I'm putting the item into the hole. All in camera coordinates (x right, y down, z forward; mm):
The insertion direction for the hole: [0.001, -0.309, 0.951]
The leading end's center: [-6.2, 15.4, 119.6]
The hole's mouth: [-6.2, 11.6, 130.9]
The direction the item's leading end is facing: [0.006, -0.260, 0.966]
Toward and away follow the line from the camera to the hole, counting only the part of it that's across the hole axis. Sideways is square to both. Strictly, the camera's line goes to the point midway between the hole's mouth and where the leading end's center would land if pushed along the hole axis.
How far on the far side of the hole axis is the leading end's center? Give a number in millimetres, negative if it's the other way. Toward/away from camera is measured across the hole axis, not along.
0.1
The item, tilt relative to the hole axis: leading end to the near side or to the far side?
far side
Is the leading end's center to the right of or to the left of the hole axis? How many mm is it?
0.0 mm
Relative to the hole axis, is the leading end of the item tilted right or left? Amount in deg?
right, 0.7 degrees
